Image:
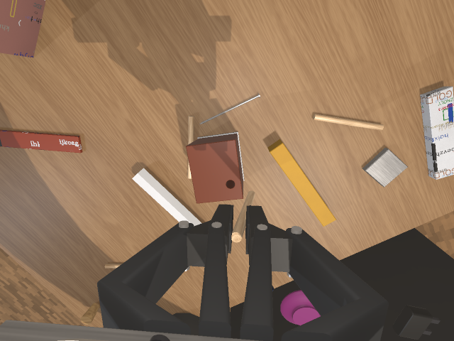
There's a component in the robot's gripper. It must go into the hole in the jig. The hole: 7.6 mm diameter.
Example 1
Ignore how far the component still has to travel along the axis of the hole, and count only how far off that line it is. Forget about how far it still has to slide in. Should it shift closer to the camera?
Yes
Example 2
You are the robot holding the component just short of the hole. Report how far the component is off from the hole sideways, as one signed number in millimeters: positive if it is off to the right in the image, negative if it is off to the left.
+17.8 mm
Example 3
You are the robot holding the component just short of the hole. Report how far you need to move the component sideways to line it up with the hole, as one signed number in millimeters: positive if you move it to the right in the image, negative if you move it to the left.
-17.8 mm
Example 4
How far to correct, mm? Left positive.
17.8 mm
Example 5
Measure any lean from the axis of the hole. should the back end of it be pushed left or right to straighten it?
right
